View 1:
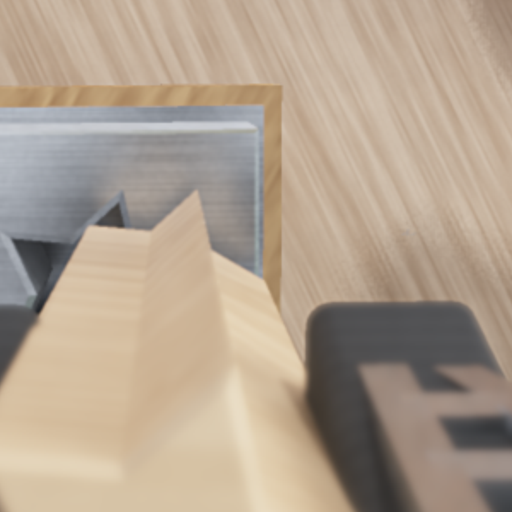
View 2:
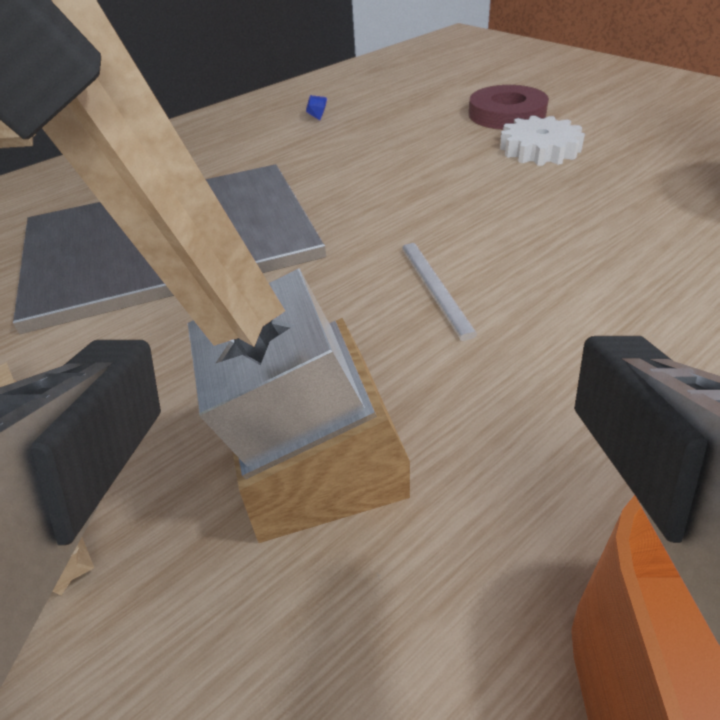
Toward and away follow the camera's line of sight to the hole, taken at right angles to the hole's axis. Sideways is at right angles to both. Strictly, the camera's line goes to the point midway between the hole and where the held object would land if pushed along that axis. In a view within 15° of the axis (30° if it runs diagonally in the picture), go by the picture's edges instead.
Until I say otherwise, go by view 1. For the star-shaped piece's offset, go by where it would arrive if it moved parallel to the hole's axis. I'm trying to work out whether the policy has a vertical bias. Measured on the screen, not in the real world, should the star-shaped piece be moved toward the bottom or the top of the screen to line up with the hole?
Bottom
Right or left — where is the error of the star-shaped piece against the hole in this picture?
Right
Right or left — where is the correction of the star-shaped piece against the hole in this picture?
Left
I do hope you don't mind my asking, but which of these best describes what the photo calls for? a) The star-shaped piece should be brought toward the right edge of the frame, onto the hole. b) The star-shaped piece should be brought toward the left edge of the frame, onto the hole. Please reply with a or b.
b
